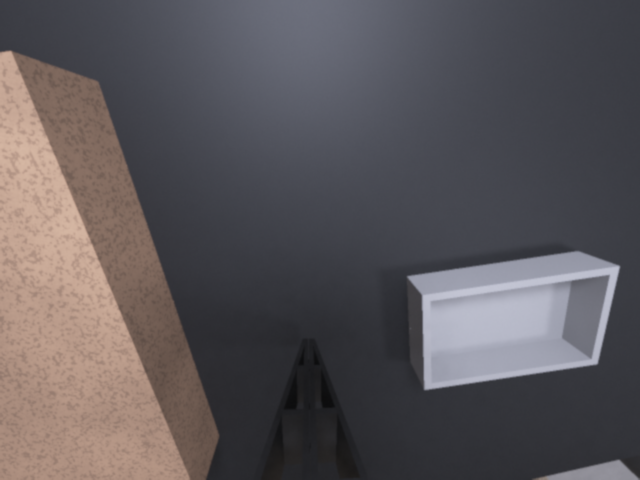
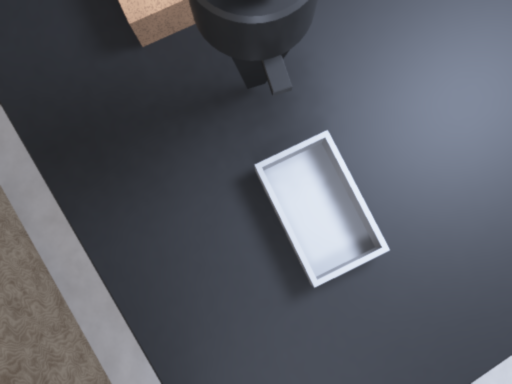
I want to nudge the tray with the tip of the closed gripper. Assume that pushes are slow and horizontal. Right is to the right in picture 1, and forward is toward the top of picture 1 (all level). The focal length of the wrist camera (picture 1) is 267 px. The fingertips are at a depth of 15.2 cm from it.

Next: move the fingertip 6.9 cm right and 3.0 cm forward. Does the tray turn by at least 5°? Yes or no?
Yes

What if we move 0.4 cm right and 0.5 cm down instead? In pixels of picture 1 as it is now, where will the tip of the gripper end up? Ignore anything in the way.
[314, 342]

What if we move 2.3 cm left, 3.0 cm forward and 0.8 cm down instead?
[266, 295]

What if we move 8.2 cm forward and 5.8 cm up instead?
[306, 244]
